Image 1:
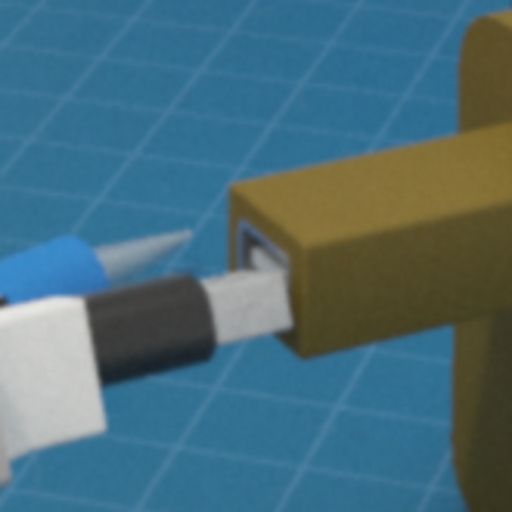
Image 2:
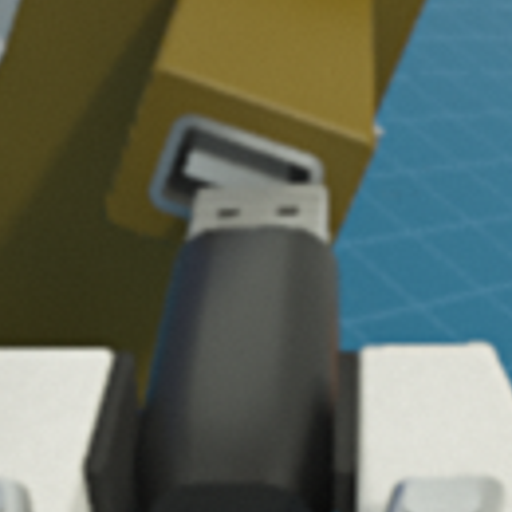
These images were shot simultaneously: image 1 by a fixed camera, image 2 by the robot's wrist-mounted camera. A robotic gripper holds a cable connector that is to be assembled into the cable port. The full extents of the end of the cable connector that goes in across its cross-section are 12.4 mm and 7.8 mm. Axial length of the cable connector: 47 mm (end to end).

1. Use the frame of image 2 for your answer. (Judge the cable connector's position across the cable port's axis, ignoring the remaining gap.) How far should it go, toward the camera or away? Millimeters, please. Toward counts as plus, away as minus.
+3.0 mm
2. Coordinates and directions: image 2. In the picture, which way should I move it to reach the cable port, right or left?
left
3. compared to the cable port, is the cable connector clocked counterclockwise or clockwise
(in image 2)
counterclockwise
